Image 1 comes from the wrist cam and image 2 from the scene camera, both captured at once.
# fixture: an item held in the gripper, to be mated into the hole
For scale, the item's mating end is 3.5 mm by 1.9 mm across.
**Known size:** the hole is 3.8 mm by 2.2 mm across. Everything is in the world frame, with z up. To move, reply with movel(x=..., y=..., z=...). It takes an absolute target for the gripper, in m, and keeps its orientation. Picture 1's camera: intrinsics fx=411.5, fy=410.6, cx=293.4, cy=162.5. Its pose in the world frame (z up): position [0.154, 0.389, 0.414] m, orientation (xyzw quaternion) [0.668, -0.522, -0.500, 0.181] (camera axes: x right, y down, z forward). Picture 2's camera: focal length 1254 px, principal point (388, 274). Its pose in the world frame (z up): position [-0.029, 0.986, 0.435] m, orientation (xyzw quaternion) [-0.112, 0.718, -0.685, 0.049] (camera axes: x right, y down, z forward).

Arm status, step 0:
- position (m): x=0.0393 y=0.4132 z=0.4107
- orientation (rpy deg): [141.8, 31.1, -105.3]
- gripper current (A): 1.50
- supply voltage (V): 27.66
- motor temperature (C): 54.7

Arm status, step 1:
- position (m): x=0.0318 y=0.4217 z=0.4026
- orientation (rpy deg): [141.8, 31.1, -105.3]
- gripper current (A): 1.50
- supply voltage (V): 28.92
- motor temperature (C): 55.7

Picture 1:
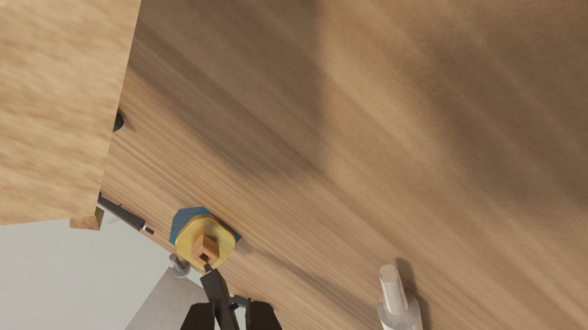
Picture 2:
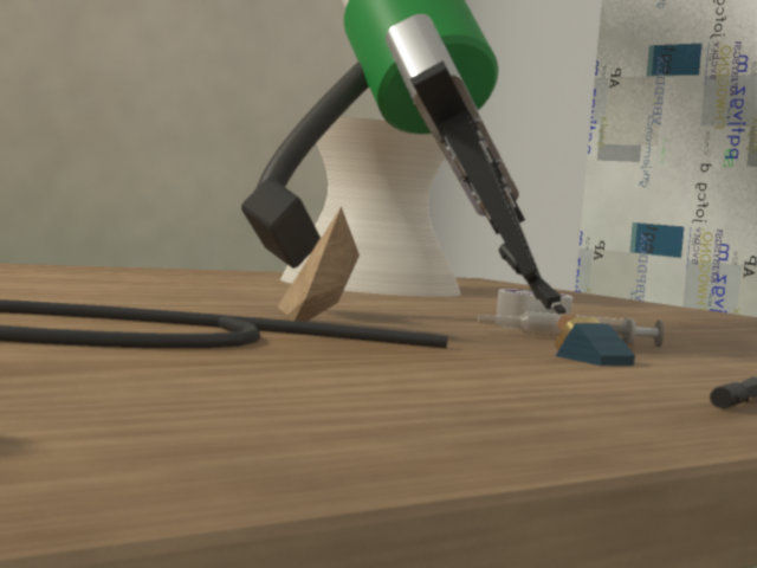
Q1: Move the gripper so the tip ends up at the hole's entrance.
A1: movel(x=0.0300, y=0.4252, z=0.4001)
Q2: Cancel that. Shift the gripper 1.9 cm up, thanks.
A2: movel(x=0.0318, y=0.4217, z=0.4216)
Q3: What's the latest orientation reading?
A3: [141.8, 31.1, -105.3]
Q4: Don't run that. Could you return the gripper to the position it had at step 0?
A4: movel(x=0.0393, y=0.4132, z=0.4107)
